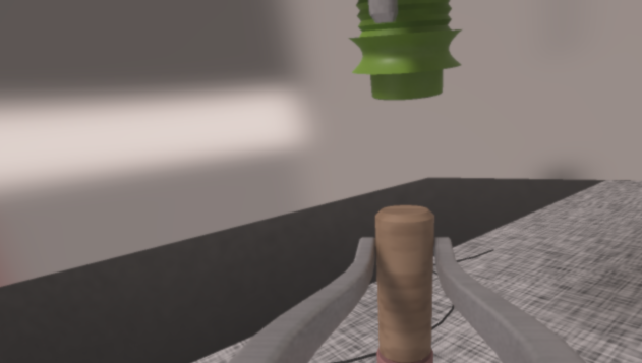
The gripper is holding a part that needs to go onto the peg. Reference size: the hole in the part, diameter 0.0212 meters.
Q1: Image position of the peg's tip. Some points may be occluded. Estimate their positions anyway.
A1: (404, 209)

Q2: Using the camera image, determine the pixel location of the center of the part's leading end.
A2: (407, 94)

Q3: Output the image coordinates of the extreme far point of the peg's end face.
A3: (404, 205)

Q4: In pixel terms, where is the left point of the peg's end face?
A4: (380, 210)

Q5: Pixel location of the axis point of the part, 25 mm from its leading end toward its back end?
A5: (403, 11)

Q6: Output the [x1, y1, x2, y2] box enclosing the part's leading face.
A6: [372, 89, 442, 100]

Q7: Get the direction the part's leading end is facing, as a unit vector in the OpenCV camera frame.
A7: [0.07, 0.86, 0.50]

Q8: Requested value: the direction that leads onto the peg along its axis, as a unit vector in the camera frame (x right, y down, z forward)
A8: [0.01, 0.96, 0.29]

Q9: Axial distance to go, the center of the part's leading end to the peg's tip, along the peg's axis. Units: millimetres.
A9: 39 mm

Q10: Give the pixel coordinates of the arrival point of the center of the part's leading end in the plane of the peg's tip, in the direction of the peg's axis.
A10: (407, 202)

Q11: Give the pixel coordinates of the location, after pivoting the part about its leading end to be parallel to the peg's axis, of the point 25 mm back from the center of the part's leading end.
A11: (407, 14)

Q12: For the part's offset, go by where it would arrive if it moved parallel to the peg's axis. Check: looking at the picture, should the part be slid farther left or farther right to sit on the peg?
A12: Farther left

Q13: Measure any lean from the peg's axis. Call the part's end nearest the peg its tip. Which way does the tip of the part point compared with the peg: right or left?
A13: Right

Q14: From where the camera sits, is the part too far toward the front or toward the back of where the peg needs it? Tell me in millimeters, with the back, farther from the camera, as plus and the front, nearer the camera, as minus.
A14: +14 mm

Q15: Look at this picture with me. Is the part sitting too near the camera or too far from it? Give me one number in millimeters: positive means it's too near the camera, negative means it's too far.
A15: -14 mm

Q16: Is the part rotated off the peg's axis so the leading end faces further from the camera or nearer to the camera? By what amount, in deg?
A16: Further, 13°

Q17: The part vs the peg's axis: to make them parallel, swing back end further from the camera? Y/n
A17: Yes
